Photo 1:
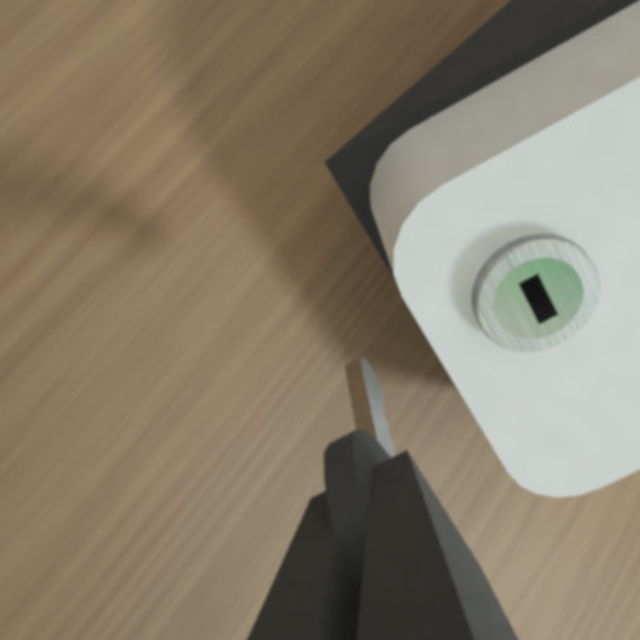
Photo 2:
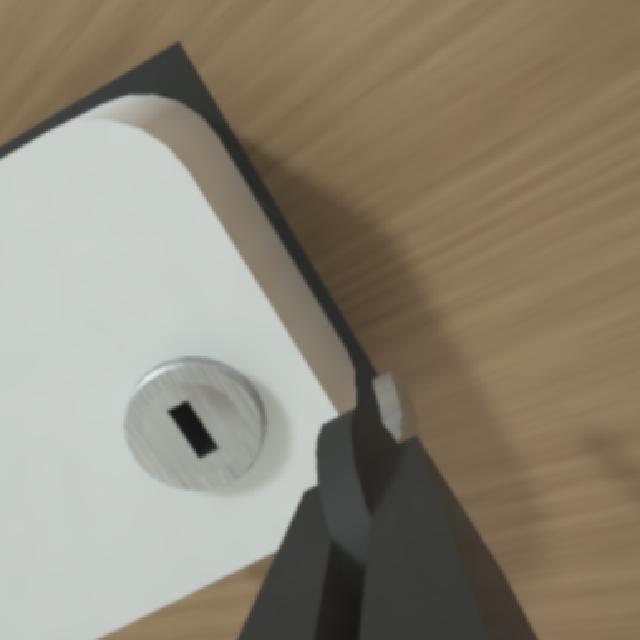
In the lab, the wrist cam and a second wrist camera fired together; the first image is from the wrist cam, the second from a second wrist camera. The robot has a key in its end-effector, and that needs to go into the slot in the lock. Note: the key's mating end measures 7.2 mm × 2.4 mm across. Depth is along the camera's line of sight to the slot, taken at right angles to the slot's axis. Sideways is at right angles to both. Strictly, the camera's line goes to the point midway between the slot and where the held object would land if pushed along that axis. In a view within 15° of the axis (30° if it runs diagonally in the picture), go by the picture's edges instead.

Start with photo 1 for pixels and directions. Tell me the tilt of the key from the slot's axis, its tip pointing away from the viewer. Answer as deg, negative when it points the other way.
0
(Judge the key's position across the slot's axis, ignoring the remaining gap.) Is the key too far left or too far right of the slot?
left
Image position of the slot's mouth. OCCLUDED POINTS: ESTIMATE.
x=538, y=299
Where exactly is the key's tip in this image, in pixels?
x=361, y=368
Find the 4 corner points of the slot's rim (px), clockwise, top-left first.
x=517, y=283, x=538, y=272, x=558, y=314, x=538, y=324
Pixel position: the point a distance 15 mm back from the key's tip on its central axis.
x=376, y=434
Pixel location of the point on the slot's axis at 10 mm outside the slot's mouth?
x=561, y=335
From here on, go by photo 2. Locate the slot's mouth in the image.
x=193, y=429
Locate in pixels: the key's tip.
x=394, y=388
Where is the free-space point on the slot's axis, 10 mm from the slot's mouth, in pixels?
x=179, y=468
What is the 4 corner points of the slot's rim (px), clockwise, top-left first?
x=166, y=410, x=187, y=399, x=219, y=448, x=199, y=459
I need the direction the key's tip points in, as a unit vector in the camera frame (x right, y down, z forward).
[0.01, -0.27, 0.96]
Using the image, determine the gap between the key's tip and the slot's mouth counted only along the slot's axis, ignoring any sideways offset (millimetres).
3.9 mm
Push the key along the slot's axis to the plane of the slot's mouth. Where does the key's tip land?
x=393, y=375
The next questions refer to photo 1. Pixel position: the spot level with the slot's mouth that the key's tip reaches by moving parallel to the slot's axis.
x=358, y=353
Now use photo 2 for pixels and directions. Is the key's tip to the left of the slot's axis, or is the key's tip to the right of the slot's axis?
right
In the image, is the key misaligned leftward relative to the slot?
No
